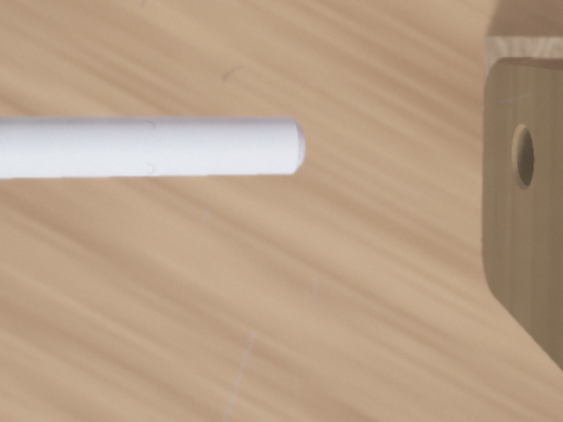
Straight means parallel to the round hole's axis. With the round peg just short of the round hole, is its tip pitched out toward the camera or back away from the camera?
Back away from the camera
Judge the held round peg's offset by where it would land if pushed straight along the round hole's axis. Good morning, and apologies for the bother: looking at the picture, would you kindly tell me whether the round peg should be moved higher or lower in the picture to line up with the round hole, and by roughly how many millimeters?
Lower, by 1 mm
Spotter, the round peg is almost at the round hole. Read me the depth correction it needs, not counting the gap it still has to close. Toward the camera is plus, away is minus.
-1 mm
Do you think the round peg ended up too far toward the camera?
Yes
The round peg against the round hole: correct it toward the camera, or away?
away
